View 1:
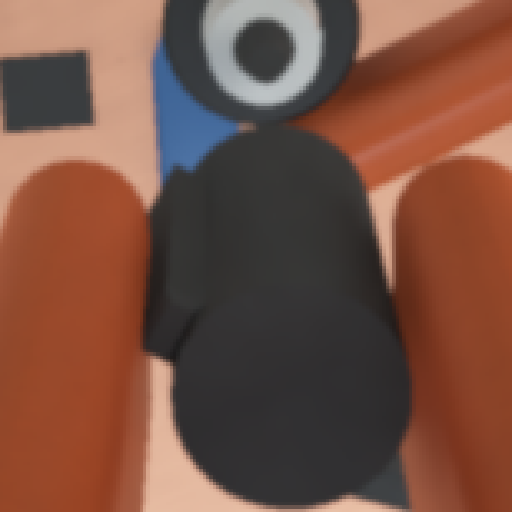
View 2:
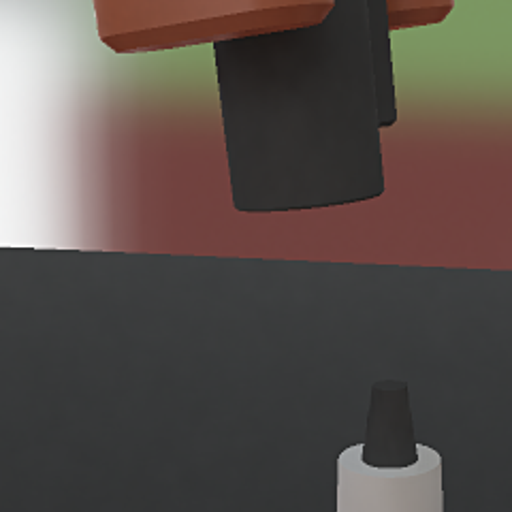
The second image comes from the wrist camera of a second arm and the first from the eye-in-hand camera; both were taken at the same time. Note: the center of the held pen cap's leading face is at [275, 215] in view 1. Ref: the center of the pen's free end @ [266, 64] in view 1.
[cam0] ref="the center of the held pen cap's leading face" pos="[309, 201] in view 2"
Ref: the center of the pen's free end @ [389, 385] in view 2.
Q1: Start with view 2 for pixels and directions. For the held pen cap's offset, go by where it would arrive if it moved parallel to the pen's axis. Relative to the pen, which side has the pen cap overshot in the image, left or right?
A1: Left
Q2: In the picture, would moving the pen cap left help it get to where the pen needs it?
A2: No
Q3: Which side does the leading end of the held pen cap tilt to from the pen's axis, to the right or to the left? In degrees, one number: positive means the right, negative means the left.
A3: +5
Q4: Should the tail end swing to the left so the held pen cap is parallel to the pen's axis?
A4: No
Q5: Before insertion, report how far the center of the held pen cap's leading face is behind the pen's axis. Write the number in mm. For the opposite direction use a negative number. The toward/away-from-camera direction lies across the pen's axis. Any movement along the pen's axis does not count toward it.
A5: +3.5
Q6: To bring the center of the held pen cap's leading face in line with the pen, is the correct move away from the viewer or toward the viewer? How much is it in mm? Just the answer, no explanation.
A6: 3.5 mm toward
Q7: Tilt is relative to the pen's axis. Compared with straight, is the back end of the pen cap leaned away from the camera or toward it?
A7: Away from the camera
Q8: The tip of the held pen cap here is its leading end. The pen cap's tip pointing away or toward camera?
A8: toward
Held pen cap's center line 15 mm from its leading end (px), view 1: [282, 299]
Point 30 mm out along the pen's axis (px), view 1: [277, 149]
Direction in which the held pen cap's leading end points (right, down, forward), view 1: [-0.01, -0.18, 0.98]
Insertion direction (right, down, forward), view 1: [0.00, -0.08, 1.00]
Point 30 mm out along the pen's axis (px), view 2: [389, 48]
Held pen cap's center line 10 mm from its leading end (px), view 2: [297, 89]
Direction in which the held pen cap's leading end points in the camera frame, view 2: [0.10, 0.97, 0.24]
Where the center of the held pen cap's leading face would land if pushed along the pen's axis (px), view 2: [313, 375]
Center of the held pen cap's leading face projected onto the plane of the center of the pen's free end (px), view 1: [269, 161]
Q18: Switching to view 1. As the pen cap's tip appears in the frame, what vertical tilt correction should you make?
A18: Tip tilted down
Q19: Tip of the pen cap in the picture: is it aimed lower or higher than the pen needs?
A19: higher
